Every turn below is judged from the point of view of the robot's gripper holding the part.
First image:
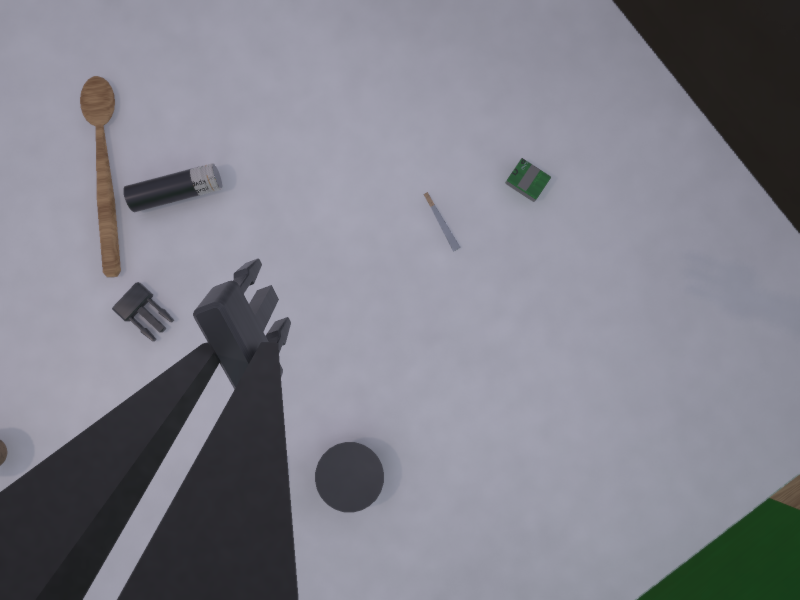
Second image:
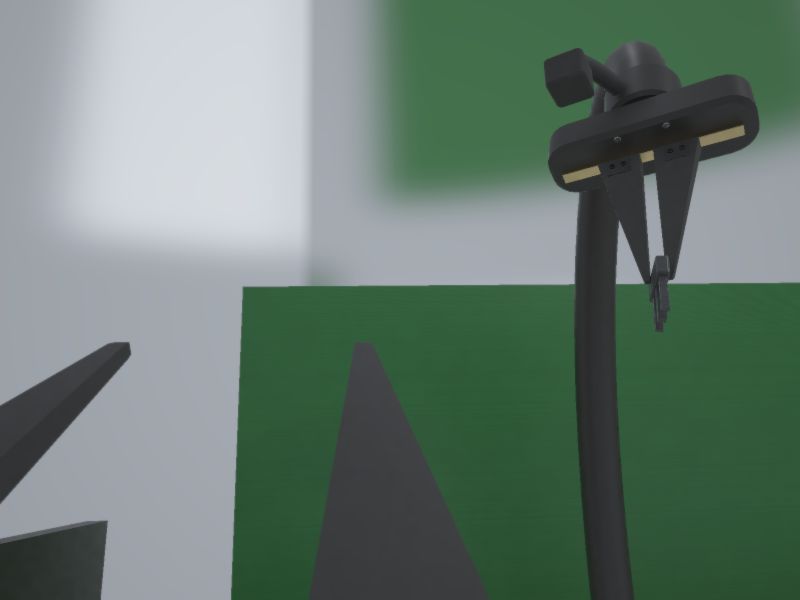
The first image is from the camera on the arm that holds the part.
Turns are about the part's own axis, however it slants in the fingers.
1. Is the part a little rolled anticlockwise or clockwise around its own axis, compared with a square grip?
Anticlockwise
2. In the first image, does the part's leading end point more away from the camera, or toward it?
Away
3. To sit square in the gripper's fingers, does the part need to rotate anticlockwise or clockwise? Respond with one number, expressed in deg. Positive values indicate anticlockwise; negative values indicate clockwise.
-21.1
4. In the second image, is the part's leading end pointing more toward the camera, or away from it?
Toward
